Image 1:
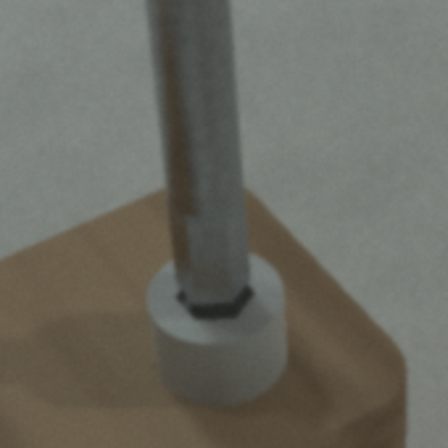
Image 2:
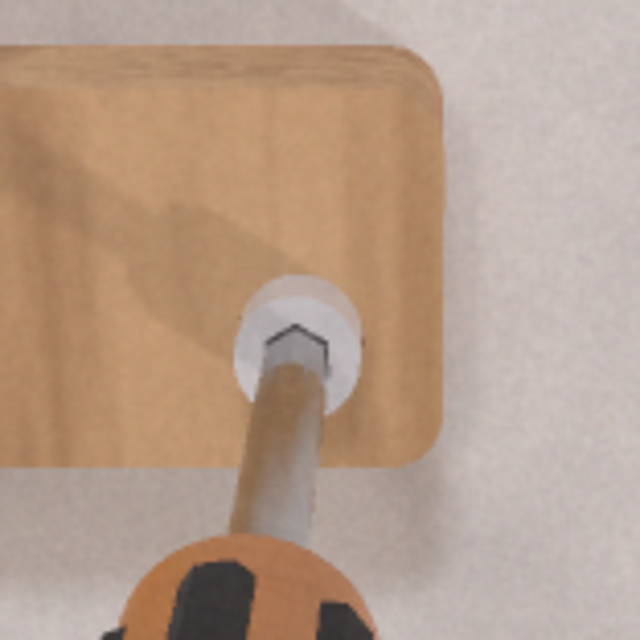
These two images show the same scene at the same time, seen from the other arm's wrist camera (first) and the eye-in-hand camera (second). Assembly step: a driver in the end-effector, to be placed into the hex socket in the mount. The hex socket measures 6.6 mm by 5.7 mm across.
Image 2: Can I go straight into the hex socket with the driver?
Yes. It's lined up and straight, so slide it straight in.
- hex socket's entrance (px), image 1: [215, 294]
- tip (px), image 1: [213, 284]
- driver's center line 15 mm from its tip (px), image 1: [200, 140]
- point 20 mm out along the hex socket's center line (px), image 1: [197, 100]
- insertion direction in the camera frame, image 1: [0.02, 0.67, 0.75]
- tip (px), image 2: [296, 363]
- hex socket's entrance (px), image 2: [296, 360]
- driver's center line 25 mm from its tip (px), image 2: [281, 456]
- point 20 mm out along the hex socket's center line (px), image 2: [285, 432]
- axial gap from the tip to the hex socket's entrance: 1 mm
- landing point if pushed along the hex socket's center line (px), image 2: [296, 359]
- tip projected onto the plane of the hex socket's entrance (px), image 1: [214, 294]
